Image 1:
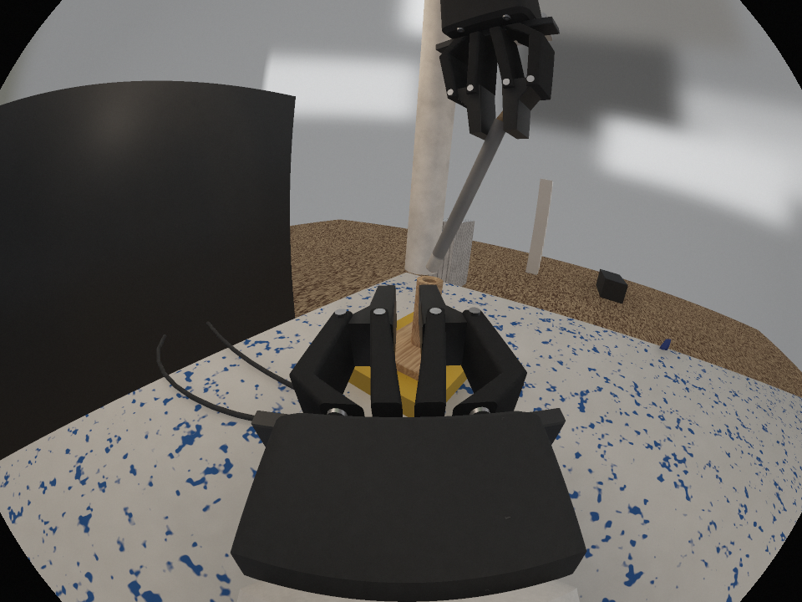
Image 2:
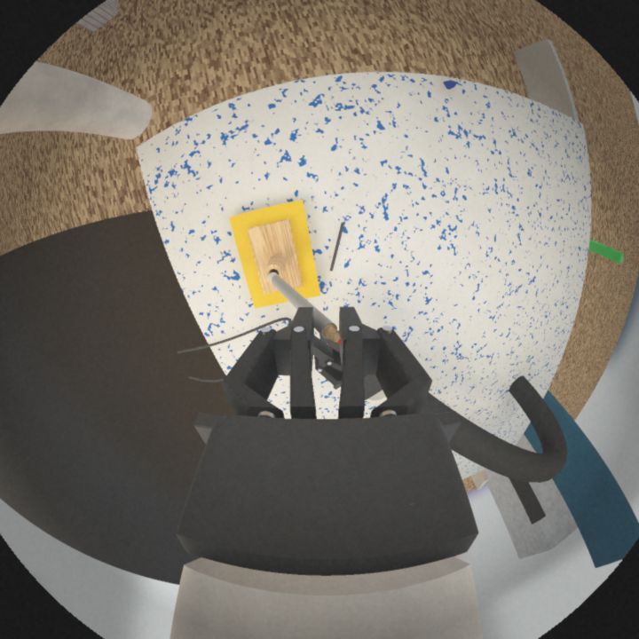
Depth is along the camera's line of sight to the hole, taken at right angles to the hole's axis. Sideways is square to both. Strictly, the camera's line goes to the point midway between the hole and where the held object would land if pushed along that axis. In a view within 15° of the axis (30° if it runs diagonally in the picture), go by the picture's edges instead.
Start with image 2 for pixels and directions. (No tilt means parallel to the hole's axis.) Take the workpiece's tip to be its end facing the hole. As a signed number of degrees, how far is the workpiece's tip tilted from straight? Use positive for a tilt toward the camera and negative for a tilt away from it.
-10°
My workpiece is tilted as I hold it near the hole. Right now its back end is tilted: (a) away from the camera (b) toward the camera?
b
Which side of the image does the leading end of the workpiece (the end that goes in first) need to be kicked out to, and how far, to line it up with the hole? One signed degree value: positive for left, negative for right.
-19°
